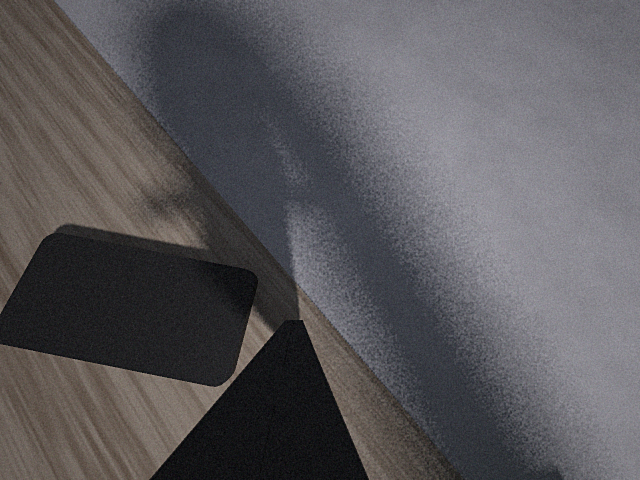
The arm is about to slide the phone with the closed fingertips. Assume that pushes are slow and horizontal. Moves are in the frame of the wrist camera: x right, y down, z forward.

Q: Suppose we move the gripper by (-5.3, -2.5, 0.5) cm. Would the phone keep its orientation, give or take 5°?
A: No.

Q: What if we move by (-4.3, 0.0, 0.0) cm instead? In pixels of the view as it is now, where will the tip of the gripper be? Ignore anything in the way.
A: (224, 333)

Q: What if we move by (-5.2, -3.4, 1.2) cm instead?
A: (218, 273)
